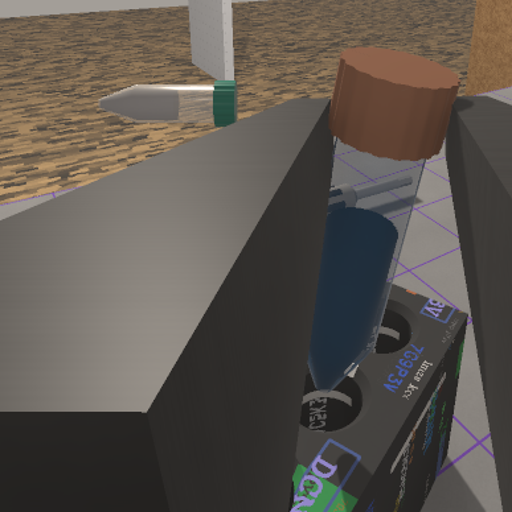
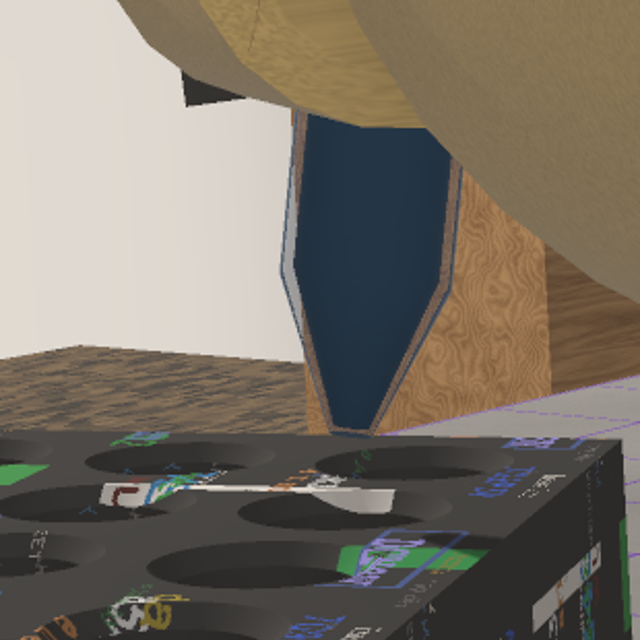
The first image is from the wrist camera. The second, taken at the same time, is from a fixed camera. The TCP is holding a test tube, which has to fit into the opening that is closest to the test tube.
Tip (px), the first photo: (324, 384)
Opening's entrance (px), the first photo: (326, 392)
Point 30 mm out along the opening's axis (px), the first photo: (330, 287)
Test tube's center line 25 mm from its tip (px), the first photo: (346, 293)
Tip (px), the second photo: (350, 434)
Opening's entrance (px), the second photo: (344, 509)
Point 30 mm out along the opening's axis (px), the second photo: (328, 210)
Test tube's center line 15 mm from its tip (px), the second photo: (365, 282)
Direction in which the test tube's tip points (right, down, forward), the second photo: [-0.10, 1.00, 0.01]
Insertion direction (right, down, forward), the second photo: [0.06, 1.00, 0.02]
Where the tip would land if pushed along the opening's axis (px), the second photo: (354, 519)
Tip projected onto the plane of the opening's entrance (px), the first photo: (323, 412)
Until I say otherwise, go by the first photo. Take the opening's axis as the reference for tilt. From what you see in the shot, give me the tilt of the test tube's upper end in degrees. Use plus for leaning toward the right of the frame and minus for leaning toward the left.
9°
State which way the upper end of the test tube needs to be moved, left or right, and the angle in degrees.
Left, 9 degrees
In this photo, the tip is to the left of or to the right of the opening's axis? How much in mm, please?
Left, 0.5 mm
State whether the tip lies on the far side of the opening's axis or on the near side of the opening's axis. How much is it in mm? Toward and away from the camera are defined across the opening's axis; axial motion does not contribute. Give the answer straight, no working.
Near side, 5.5 mm
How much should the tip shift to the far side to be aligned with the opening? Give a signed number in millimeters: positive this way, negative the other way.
5.5
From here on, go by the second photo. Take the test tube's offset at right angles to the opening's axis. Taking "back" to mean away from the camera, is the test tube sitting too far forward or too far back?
too far forward
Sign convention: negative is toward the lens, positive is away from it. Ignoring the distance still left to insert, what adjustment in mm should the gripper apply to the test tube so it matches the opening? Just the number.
5.4
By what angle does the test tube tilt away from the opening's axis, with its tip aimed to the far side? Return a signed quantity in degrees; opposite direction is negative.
-2
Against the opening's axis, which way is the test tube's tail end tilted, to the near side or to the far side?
Far side
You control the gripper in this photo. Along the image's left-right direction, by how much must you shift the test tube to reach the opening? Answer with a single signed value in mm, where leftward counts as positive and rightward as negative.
+1.0 mm
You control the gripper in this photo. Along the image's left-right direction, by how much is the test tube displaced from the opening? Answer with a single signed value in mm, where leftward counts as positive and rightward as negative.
-1.0 mm
